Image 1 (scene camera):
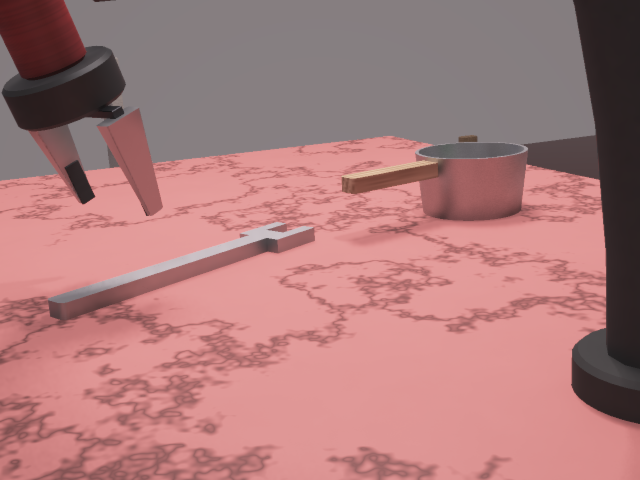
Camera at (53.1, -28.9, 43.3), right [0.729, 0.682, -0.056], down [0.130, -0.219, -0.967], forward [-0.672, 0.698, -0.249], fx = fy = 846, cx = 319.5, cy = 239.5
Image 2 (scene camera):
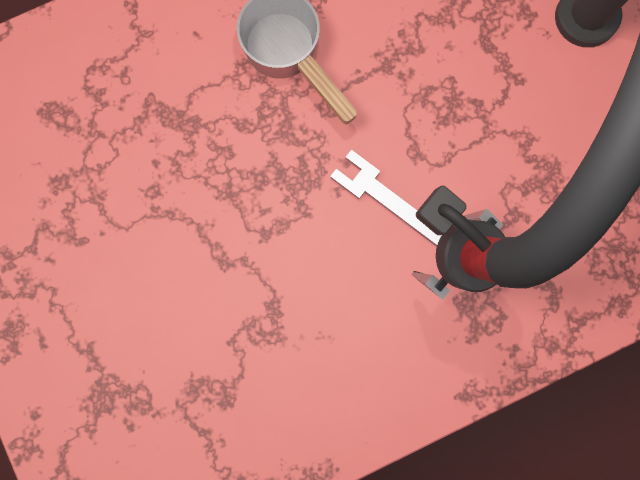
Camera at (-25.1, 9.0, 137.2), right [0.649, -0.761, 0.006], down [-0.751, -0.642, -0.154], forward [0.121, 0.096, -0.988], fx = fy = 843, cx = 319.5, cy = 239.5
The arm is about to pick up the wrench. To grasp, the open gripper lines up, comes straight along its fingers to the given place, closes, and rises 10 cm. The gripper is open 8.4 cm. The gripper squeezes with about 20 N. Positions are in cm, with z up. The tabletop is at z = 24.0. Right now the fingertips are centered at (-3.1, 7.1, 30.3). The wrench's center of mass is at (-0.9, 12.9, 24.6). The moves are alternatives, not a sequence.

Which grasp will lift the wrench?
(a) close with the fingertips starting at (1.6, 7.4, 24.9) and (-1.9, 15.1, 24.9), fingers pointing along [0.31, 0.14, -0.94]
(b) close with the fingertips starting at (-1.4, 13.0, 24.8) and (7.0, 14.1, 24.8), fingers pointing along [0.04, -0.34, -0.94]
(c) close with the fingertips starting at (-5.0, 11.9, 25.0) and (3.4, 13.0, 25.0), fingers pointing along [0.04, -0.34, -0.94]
(c)
